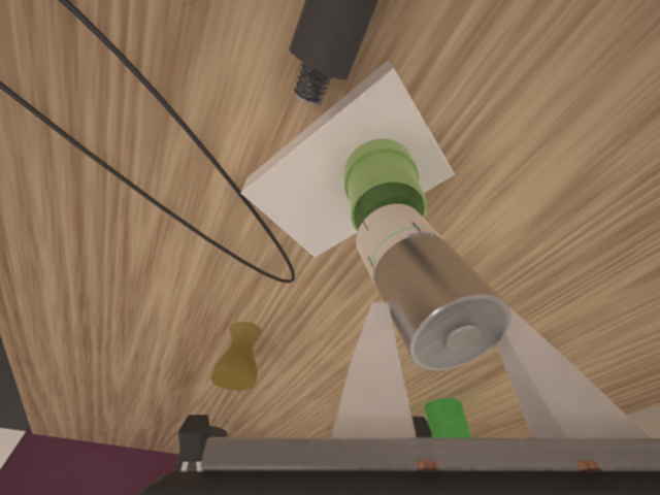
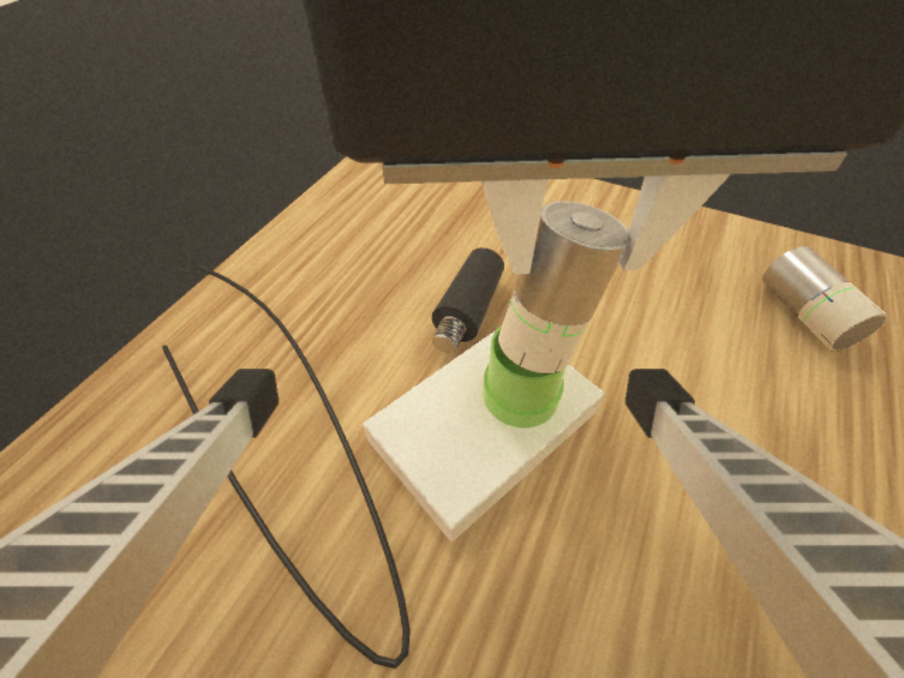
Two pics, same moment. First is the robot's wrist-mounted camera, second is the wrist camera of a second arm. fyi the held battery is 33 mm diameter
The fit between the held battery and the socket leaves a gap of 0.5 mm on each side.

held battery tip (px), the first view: [389, 235]
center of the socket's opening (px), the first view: [388, 213]
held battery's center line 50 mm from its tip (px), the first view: [442, 311]
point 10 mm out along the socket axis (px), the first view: [391, 226]
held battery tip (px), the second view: [534, 346]
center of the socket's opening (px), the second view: [530, 347]
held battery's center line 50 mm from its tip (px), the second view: [575, 249]
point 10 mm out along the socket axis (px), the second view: [532, 333]
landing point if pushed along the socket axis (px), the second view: [532, 358]
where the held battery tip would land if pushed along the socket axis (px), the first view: [387, 224]
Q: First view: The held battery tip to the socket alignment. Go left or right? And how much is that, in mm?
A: right, 1.8 mm
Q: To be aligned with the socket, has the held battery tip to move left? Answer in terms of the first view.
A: no
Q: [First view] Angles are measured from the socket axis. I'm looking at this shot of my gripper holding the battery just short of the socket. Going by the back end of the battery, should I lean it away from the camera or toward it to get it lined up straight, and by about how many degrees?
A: Away from the camera, 5°
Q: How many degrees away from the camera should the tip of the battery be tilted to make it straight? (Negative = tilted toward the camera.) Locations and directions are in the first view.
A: -5°
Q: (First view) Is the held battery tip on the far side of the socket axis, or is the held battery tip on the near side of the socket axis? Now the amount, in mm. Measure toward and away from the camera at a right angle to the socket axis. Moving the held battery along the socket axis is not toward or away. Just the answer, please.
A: far side, 6.2 mm
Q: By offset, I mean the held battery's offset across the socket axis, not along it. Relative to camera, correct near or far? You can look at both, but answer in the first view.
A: Near
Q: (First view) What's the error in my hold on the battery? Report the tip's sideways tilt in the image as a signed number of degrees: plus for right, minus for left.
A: -13°
